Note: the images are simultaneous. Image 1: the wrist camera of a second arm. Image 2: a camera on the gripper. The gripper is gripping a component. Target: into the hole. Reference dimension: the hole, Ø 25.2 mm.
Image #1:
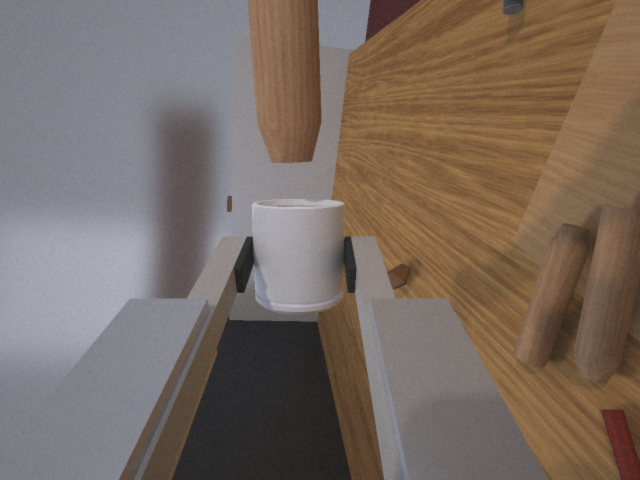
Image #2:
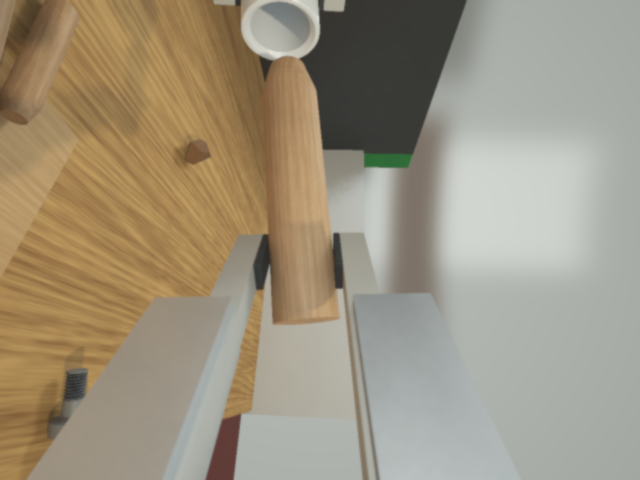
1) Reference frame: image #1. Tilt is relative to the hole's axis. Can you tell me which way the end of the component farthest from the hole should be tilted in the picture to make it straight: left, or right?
Right
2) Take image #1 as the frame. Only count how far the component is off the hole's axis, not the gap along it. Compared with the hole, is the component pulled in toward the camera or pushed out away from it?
Pushed out
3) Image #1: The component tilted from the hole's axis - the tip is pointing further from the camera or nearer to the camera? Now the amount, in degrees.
further, 4°
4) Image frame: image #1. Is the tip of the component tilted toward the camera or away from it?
away
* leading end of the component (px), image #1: (291, 161)
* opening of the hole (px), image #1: (298, 202)
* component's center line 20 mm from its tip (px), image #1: (288, 101)
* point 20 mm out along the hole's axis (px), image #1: (297, 143)
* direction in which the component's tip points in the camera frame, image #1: [0.03, 0.96, 0.26]
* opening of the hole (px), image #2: (280, 33)
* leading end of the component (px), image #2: (287, 69)
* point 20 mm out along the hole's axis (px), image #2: (281, 73)
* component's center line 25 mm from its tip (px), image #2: (291, 119)
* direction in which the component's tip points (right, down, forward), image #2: [-0.09, -0.95, 0.30]
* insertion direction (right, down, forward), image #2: [-0.05, -0.97, 0.24]
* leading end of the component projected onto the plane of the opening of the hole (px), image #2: (286, 41)
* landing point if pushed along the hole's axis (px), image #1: (292, 201)
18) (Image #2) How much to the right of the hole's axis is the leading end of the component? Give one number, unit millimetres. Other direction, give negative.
2.4
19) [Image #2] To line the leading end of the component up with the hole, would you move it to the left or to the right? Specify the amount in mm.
left, 2.4 mm
